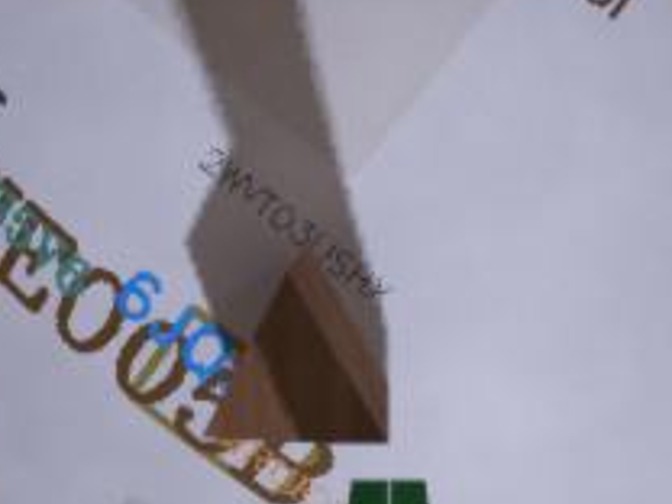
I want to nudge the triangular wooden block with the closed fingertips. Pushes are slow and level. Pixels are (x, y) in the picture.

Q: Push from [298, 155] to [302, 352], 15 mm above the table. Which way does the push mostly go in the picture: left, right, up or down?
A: down

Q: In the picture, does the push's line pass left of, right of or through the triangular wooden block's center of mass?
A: Through it

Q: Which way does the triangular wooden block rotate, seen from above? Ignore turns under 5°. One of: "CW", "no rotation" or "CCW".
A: no rotation
